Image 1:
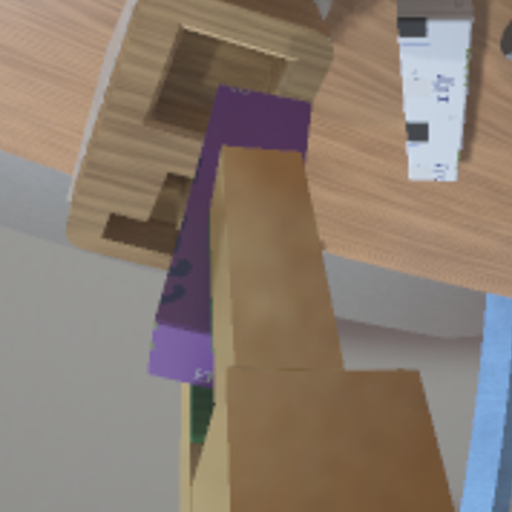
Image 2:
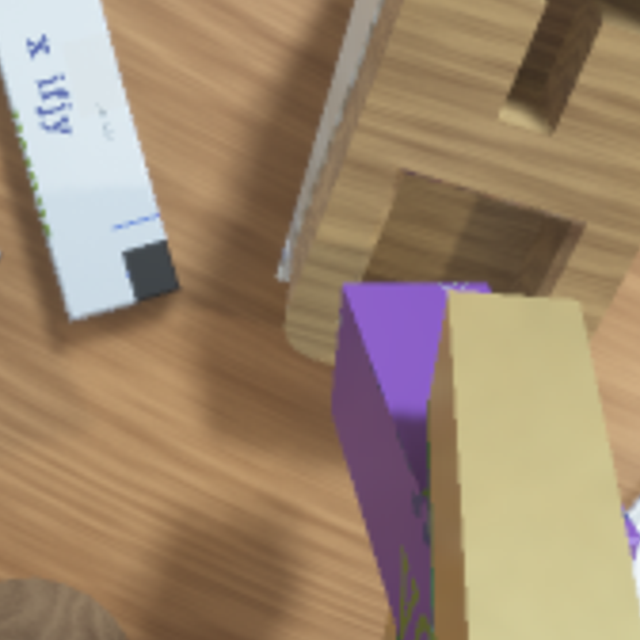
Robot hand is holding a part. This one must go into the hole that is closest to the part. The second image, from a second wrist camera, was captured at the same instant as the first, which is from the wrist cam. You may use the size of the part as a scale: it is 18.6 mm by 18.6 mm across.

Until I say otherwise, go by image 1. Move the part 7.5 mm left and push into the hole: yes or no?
No. Tilt the part's back end 13° right and 8° closer to the camera, pivoting on its tip. Roll it 12° clockwise, as seen from its back end. Then make that move, and guide it straight in.
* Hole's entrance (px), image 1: (219, 93)
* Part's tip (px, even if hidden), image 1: (258, 125)
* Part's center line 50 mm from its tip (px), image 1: (214, 339)
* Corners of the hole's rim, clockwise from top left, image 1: (184, 31), (291, 63), (250, 150), (149, 122)
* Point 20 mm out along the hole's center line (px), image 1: (223, 147)
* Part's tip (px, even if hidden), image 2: (406, 345)
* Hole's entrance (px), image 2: (459, 274)
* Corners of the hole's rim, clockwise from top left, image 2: (404, 179), (573, 227), (507, 359), (348, 317)
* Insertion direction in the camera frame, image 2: [0.02, -0.43, 0.90]
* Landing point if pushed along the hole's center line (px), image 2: (405, 282)
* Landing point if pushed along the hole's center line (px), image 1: (253, 88)
